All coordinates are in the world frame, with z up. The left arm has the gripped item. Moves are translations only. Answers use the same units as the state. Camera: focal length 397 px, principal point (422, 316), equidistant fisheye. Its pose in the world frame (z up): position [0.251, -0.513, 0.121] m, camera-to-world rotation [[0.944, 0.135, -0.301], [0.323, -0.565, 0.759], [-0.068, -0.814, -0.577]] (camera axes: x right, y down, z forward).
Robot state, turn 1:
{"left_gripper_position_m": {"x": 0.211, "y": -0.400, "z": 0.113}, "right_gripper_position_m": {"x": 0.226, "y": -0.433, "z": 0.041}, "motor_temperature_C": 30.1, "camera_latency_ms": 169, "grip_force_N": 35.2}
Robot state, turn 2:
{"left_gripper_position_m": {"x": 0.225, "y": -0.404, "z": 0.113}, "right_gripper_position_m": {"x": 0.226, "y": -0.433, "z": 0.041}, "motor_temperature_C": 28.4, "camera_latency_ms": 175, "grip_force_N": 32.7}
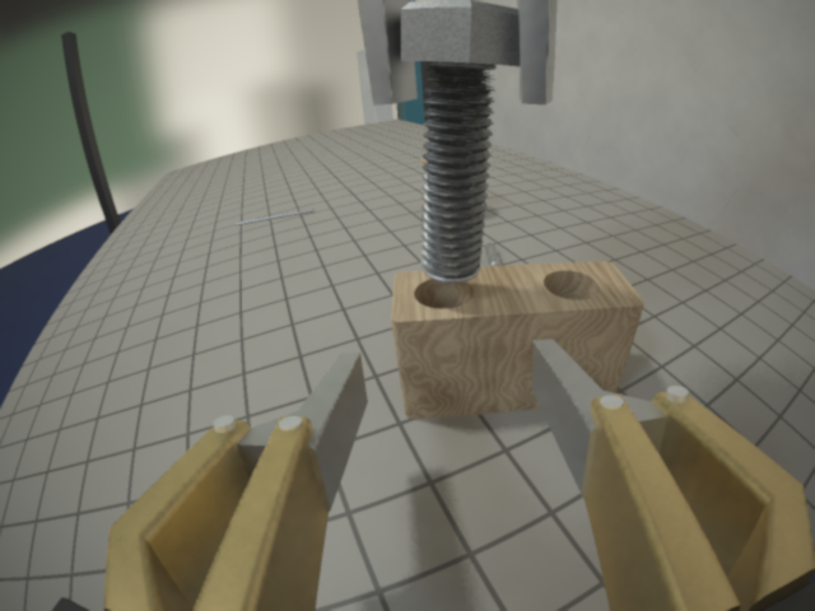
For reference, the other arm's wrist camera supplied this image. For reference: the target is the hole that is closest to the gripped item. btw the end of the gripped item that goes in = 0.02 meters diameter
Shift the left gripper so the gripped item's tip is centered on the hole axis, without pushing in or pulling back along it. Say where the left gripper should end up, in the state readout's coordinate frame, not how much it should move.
{"x": 0.222, "y": -0.402, "z": 0.113}
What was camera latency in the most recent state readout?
175 ms
